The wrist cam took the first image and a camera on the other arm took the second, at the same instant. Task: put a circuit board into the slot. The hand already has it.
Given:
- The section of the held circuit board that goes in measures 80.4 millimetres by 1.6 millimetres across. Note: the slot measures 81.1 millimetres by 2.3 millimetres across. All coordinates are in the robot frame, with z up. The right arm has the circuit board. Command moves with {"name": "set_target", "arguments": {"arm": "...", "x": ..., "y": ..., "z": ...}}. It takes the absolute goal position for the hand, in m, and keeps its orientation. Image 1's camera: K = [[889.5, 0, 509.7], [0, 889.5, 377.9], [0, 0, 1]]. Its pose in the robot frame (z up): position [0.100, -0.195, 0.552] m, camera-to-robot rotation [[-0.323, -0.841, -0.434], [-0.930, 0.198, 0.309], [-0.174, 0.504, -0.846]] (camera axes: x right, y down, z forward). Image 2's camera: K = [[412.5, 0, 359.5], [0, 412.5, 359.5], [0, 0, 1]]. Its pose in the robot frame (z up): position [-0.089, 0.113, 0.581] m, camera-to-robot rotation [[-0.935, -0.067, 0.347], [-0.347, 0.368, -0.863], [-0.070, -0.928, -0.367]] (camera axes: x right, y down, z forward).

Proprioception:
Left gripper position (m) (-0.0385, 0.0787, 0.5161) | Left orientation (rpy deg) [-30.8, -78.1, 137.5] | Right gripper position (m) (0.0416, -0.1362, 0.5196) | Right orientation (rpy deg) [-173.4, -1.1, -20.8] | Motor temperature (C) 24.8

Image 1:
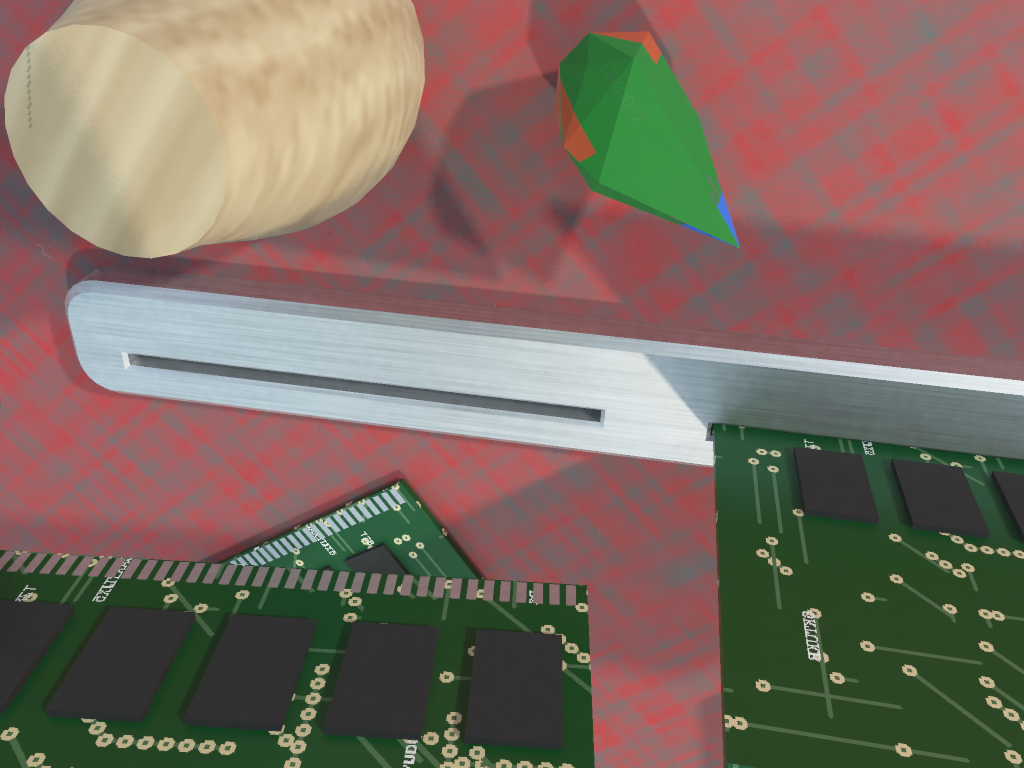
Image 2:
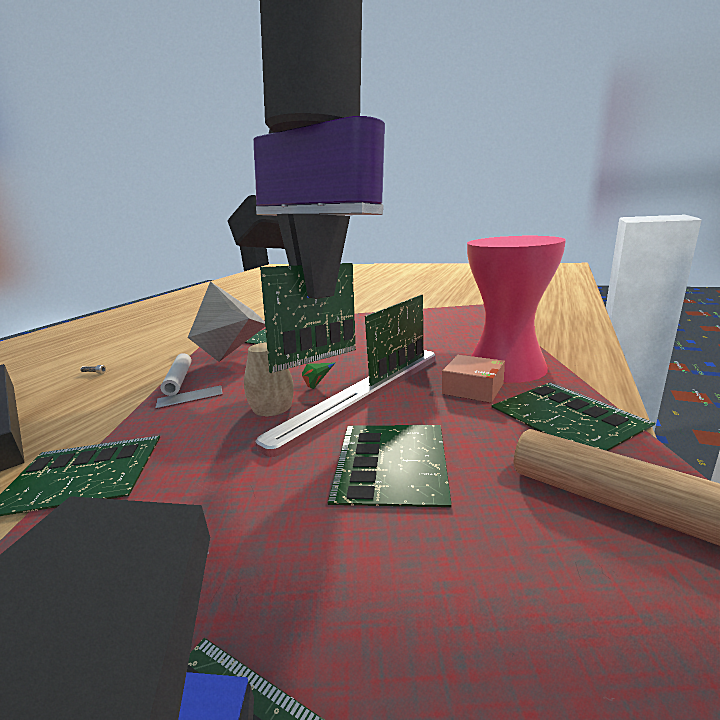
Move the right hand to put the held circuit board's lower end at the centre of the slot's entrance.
{"name": "set_target", "arguments": {"arm": "right", "x": 0.0433, "y": -0.1344, "z": 0.4776}}

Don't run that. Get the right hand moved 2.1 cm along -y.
{"name": "set_target", "arguments": {"arm": "right", "x": 0.0416, "y": -0.1572, "z": 0.5196}}
